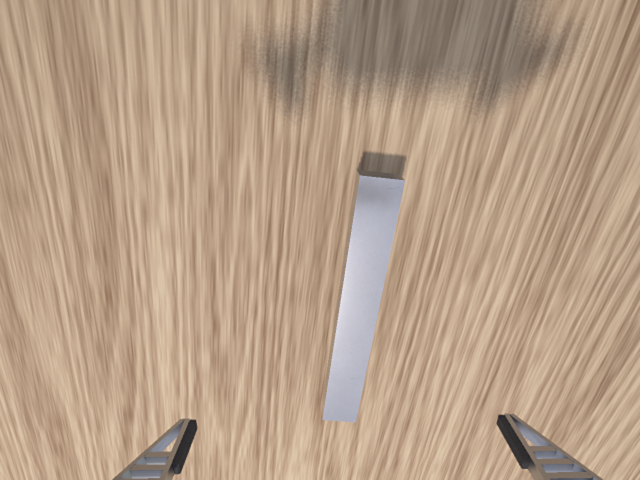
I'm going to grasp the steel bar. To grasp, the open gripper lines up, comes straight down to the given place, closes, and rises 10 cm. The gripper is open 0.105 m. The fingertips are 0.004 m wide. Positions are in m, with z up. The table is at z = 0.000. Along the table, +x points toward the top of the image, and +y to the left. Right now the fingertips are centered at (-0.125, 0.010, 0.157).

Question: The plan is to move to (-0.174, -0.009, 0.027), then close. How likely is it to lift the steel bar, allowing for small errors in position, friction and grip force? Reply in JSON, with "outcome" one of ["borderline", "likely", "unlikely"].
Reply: {"outcome": "unlikely"}
